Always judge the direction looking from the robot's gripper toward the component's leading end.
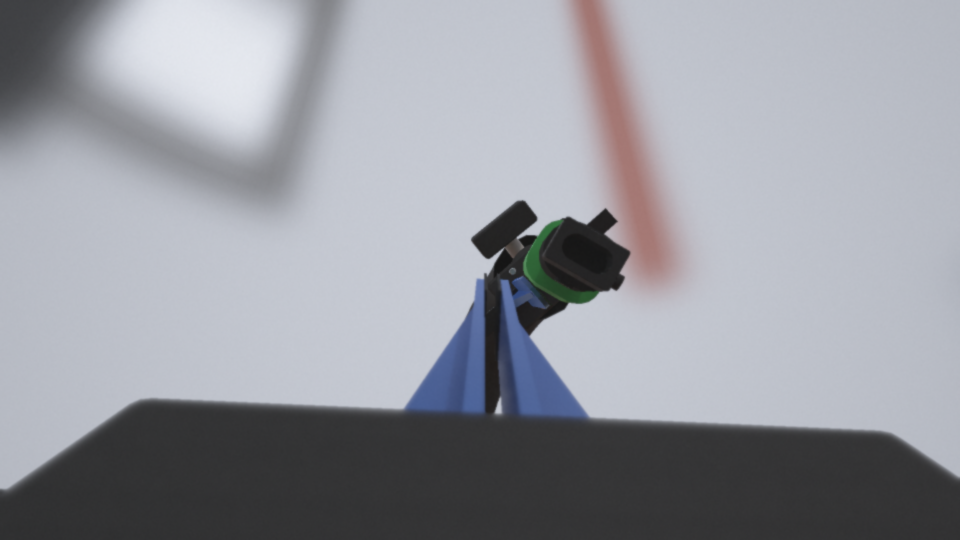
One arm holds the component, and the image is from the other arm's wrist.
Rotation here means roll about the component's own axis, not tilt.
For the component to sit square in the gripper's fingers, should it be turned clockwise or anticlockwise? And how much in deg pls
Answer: Anticlockwise, 18°
